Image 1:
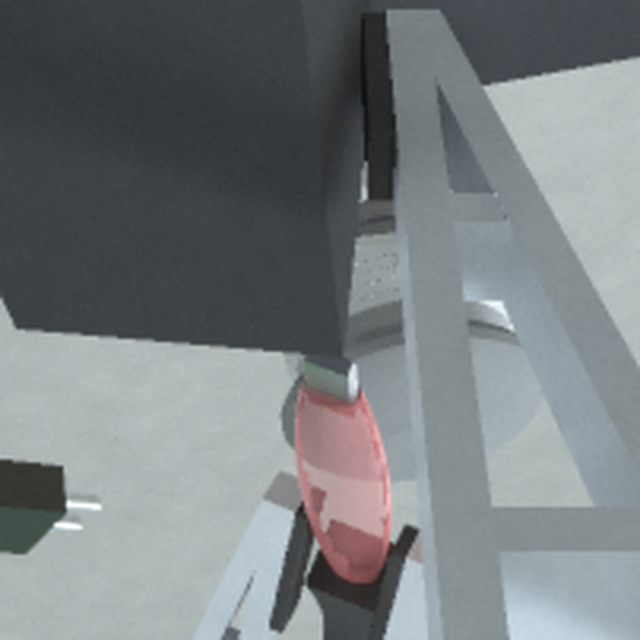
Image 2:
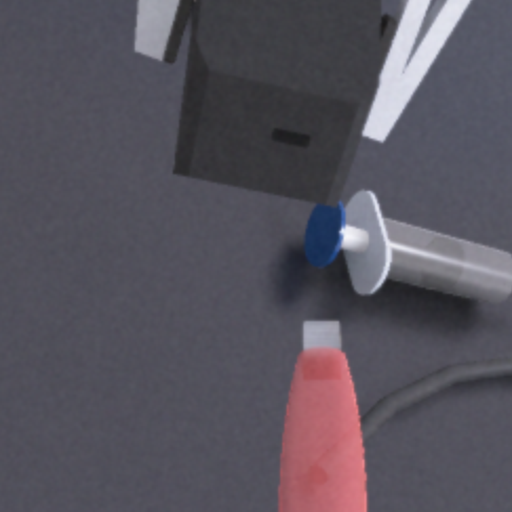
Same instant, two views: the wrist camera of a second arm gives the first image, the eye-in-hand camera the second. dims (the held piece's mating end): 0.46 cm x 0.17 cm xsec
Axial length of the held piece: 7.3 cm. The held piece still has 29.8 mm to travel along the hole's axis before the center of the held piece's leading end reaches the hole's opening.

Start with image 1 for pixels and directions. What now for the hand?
Swing the held piece's back end 5° farther from the camera, pivoting on its tip. Turn it 16° clockwise, as seen from its back end. Shift the held piece 5.9 mm left. Then slide it straight in.

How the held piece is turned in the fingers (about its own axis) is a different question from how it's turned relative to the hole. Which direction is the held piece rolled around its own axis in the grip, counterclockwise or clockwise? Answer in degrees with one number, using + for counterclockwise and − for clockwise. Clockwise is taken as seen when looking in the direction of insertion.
0
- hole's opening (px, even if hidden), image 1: (233, 227)
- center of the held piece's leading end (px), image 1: (328, 361)
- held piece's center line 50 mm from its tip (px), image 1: (355, 569)
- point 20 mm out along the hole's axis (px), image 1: (255, 330)
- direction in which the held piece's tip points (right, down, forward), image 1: [-0.07, -0.65, -0.76]
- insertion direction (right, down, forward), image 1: [-0.06, -0.58, -0.81]
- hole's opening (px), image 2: (290, 138)
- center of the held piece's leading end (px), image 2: (321, 325)
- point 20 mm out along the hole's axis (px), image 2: (283, 249)
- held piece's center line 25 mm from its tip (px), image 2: (322, 486)
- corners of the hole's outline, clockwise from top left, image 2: (273, 127), (311, 135), (307, 148), (270, 140)
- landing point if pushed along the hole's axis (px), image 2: (328, 155)
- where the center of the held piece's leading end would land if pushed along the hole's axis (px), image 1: (308, 214)
